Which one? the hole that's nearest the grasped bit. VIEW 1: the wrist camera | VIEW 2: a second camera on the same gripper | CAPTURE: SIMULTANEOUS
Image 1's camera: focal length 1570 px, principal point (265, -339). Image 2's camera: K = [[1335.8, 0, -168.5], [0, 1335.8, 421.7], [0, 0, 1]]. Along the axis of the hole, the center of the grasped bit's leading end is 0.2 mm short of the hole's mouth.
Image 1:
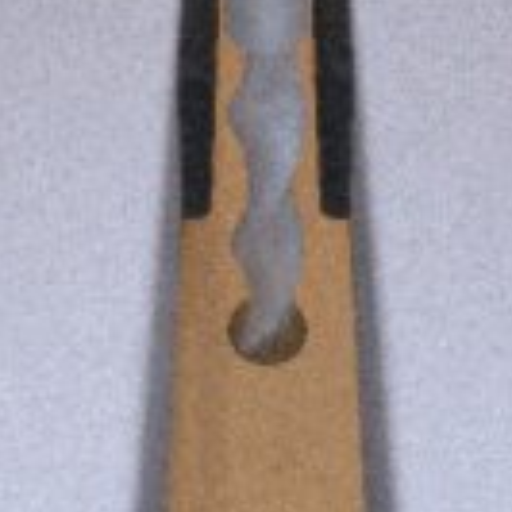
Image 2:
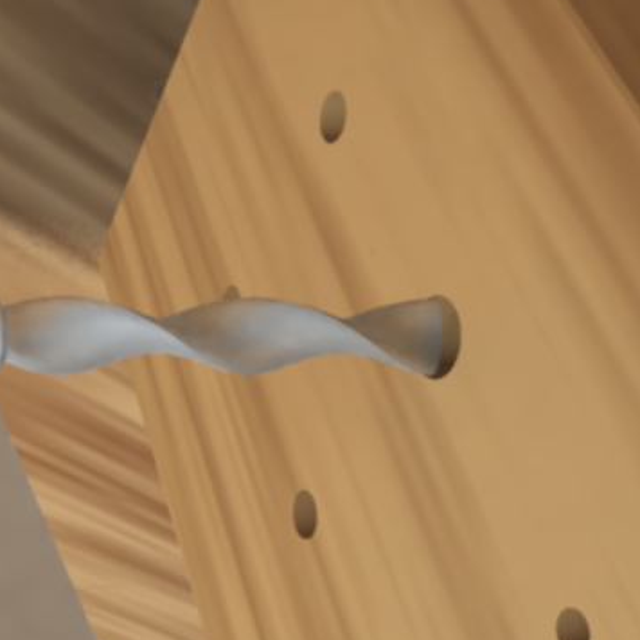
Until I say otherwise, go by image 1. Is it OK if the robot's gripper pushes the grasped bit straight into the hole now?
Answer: Yes. It's lined up and straight, so push it straight in.
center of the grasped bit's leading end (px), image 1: (266, 326)
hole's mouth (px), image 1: (267, 329)
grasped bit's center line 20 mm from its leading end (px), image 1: (265, 157)
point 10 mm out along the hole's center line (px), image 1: (267, 248)
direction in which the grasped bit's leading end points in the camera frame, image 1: [0.00, 0.84, 0.55]
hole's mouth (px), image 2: (435, 337)
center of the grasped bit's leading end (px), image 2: (432, 337)
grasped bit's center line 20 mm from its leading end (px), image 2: (174, 336)
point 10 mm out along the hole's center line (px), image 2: (308, 337)
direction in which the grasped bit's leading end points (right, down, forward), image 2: [0.99, -0.01, 0.15]
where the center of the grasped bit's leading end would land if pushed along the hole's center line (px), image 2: (434, 337)
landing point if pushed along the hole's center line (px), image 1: (266, 327)
